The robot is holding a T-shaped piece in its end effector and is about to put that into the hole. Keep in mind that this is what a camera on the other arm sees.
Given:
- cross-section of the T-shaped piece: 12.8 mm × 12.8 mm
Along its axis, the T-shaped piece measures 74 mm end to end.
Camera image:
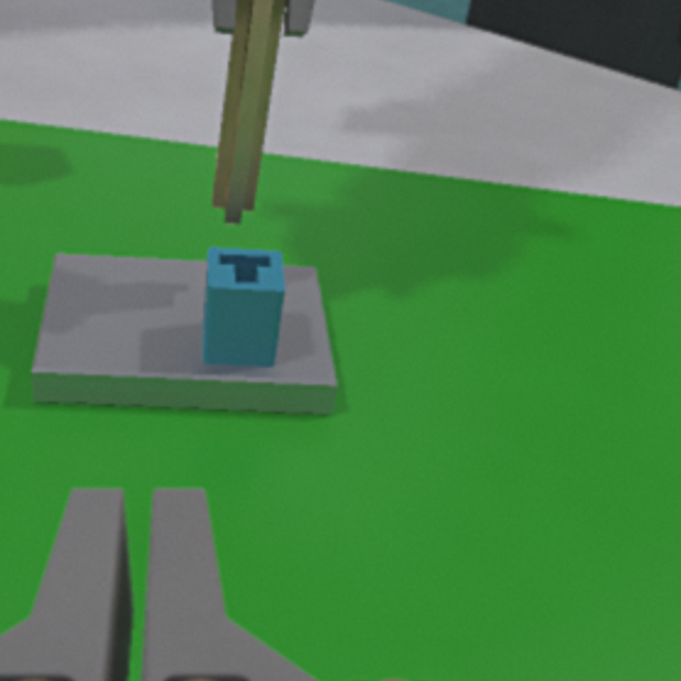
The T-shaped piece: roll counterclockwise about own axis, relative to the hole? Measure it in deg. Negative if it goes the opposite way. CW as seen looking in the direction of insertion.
-2
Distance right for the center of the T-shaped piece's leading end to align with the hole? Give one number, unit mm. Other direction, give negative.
+5.4
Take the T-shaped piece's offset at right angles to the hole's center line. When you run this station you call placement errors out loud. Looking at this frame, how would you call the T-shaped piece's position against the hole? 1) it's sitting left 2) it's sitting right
1
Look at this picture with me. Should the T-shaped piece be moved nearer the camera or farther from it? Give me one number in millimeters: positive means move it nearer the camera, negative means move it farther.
+29.0 mm
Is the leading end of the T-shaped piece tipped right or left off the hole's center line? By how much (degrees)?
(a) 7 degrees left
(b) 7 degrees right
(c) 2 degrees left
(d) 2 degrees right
c
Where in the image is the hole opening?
(246, 268)
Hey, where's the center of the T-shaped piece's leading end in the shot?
(232, 215)
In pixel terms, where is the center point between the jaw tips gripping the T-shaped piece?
(259, 32)
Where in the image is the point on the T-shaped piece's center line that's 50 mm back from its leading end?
(255, 48)
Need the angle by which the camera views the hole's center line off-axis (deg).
59 degrees
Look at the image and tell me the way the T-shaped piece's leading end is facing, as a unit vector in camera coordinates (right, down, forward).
[-0.11, 0.77, 0.63]
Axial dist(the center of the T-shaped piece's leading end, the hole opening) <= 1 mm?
yes
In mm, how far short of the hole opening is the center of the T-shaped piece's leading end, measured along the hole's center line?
0.4 mm
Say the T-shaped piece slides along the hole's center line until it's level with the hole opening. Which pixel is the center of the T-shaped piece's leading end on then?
(232, 216)
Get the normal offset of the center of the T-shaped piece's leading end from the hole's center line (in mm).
29.5 mm
